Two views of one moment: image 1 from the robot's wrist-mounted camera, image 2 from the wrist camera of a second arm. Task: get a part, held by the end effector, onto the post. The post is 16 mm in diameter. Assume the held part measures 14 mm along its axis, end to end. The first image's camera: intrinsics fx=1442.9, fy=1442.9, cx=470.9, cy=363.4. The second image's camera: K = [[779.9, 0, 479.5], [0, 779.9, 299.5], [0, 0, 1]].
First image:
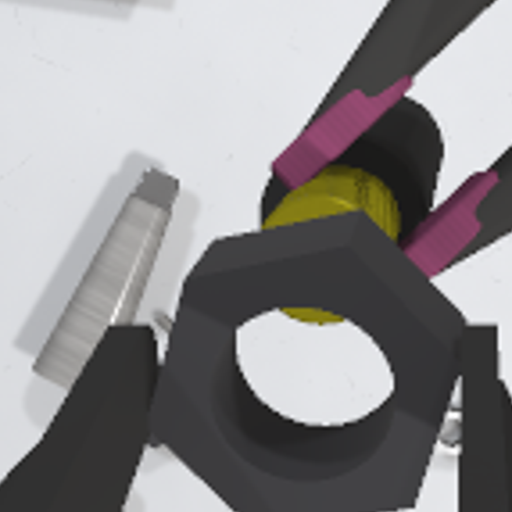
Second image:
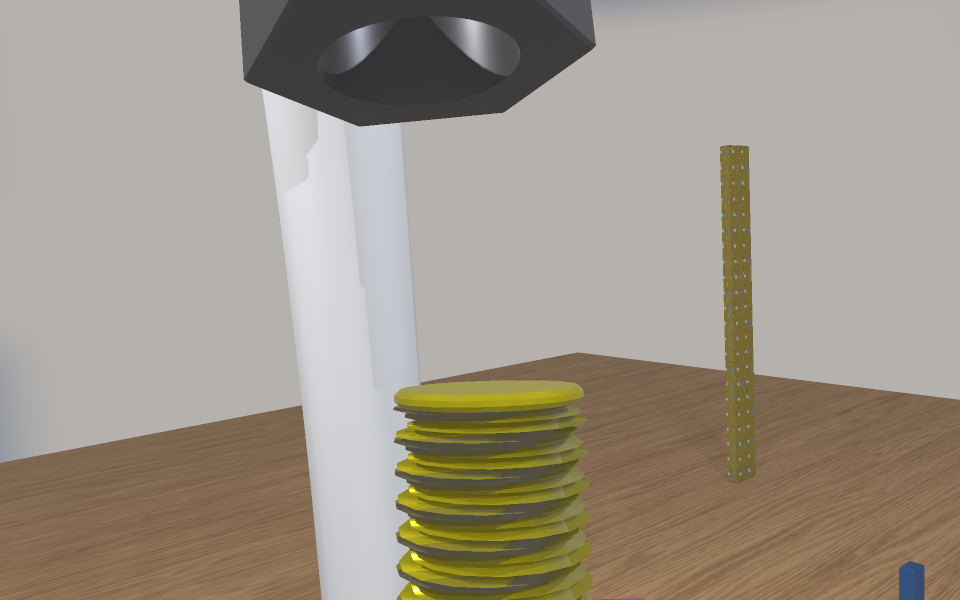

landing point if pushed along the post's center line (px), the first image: [344, 295]
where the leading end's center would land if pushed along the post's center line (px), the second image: [429, 388]
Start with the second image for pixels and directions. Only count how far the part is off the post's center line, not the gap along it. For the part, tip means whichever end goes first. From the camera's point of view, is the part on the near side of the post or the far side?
The far side.
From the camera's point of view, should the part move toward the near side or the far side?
Toward the near side.
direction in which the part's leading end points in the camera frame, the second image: [0.10, 0.99, -0.13]
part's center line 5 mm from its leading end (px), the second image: [415, 10]
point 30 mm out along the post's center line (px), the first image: [286, 313]
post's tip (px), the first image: [318, 261]
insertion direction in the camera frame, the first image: [0.00, -0.24, 0.97]
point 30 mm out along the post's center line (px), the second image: [477, 24]
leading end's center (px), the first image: [320, 346]
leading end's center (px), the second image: [420, 66]
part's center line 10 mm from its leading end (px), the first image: [307, 382]
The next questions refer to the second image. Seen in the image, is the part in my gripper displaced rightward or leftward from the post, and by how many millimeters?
Leftward, 4.9 mm
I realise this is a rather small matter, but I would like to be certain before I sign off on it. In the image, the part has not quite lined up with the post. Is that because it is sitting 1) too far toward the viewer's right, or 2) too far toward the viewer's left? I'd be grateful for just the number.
2
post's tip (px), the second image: [488, 386]
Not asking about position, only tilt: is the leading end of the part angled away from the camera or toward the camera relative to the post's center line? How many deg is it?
toward, 5 deg
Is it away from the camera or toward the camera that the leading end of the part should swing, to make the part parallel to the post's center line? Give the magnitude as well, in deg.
away, 5 deg
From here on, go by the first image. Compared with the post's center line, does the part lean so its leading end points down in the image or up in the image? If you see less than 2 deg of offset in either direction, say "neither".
up
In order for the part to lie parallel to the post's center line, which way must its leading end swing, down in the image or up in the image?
down
